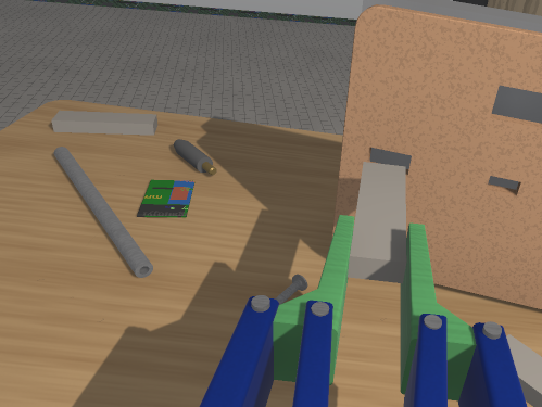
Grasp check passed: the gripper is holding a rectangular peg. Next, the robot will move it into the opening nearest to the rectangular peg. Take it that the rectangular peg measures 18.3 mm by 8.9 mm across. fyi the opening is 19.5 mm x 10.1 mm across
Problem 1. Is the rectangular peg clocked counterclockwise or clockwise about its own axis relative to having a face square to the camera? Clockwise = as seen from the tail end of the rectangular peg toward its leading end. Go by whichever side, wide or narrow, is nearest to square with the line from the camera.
Clockwise
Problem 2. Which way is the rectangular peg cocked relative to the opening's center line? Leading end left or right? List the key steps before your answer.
Leading end at [383, 173]
50 mm back along its center line: [378, 240]
If it were straight, that would be at [356, 235]
The difference has a component of 22.1 px right
At about 2.83 px/mm, that's 22.1 / 2.83 = 7.8 mm
Its tail end leans asin(7.8 / 50) = 9° that way, so its leading end points left
Final answer: Left
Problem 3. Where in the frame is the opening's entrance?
[388, 161]
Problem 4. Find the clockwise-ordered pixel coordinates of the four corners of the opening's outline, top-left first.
[369, 146], [411, 155], [407, 175], [366, 166]
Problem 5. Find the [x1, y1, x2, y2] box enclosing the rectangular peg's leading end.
[361, 161, 405, 184]
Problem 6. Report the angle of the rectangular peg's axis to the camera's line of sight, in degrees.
28°
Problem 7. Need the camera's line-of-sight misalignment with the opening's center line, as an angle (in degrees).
27°
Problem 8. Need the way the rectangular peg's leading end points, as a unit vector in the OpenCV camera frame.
[0.06, -0.54, 0.84]
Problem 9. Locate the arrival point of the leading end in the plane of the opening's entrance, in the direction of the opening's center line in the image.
[388, 161]
